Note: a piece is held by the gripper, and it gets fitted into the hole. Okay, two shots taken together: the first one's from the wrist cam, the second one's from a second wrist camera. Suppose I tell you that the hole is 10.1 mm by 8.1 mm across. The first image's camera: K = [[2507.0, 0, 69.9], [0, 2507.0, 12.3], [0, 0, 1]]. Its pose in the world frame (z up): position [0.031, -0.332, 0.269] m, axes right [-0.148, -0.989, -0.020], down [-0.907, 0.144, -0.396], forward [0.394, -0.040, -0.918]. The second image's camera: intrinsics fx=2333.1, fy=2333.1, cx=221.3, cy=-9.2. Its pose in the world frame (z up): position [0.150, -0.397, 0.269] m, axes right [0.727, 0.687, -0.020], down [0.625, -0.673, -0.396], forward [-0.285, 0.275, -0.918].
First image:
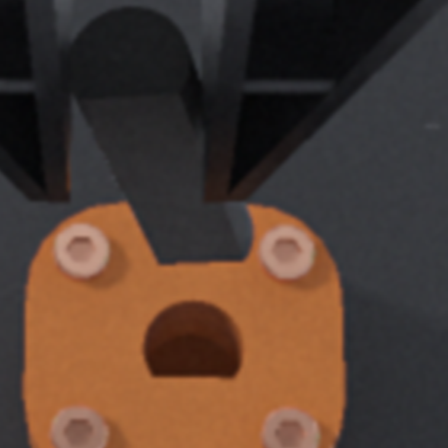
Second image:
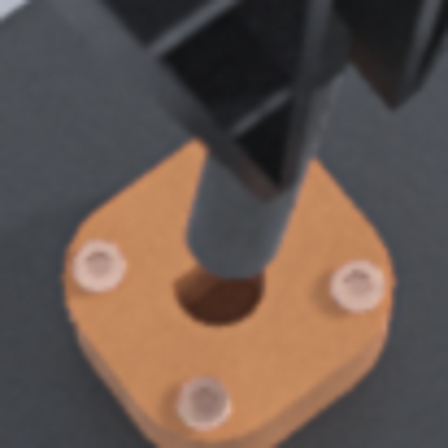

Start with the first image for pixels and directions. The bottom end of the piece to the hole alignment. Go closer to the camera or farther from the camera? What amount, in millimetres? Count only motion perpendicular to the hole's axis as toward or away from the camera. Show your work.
The first image: tip at (201, 234), hole at (193, 348)
The second image: tip at (232, 232), hole at (219, 281)
Let g be the gap along the axis, d the offset away from the first image's camera, and s the offset to the right in the first image
s ≈ -0.2 mm
In the first image it looks 10.3 mm out along the axis: 0.27 g + 0.96 d = 10.3
In the second image it looks 4.6 mm out along the axis: 0.28 g - 0.85 d - 0.45 s = 4.6
Solving: g = 26.3 mm, d = 3.3 mm
=> Closer, 3.3 mm

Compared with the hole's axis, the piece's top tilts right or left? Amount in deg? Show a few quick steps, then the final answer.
Tip at (201, 234)
30 mm back along its center line: (150, 114)
If it were straight, that would be at (212, 116)
The difference has a component of 62.4 px left
At about 12.52 px/mm, that's 62.4 / 12.52 = 5.0 mm
Its top leans asin(5.0 / 30) = 10° that way, so its tip points right
=> Left, 10°

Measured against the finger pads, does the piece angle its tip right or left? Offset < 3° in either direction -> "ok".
Right
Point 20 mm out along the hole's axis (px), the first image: (198, 289)
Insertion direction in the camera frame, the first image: [0.02, 0.40, 0.92]
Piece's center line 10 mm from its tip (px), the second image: (245, 191)
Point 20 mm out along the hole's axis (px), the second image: (214, 225)
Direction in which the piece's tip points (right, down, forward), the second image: [-0.12, 0.48, 0.87]
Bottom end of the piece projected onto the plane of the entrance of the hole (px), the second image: (236, 306)
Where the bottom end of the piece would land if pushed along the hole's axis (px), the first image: (194, 316)
